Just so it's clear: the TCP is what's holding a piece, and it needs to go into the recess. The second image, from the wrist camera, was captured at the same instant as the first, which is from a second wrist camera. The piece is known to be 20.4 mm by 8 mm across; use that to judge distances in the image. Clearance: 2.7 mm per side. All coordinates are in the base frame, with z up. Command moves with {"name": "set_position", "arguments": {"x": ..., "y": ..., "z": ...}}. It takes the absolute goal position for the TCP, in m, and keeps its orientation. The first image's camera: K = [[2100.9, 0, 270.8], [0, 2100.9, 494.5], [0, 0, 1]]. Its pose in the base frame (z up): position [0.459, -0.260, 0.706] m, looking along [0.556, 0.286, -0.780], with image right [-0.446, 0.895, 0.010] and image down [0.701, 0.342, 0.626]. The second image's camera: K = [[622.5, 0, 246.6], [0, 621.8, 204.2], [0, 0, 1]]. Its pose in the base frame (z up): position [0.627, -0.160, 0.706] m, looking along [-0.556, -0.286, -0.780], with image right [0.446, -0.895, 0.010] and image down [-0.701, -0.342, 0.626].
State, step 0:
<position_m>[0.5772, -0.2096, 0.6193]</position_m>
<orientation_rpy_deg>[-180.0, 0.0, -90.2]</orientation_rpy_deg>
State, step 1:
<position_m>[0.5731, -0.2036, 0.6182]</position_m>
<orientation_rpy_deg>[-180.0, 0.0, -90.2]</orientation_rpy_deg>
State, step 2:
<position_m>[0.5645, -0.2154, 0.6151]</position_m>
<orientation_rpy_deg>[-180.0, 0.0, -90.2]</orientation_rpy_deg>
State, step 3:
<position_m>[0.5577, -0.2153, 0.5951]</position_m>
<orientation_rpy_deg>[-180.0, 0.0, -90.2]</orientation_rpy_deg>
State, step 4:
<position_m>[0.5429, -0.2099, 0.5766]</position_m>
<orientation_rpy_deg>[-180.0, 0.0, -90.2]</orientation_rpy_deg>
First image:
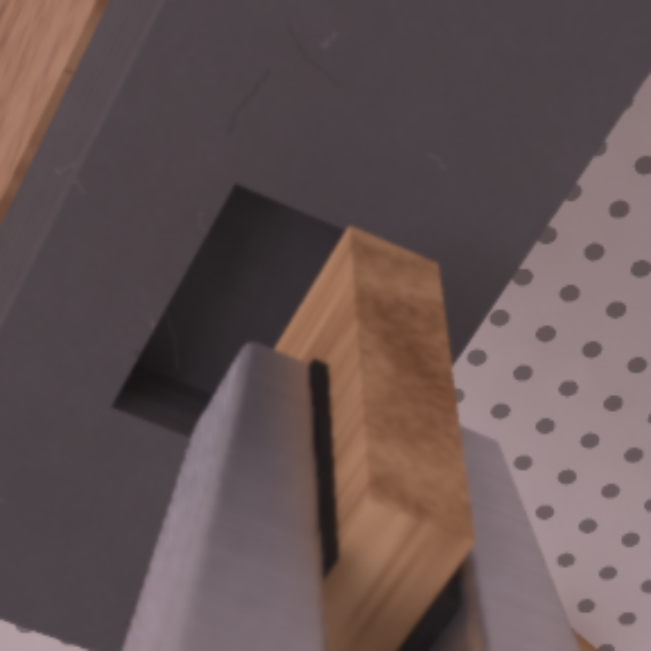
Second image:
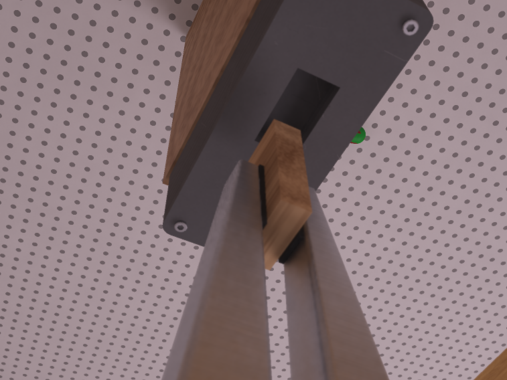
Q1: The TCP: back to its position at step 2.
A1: {"name": "set_position", "arguments": {"x": 0.5645, "y": -0.2154, "z": 0.6151}}
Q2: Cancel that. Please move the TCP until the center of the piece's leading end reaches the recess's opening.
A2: {"name": "set_position", "arguments": {"x": 0.5517, "y": -0.2143, "z": 0.5661}}
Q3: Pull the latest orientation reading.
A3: [-180.0, 0.0, -90.2]
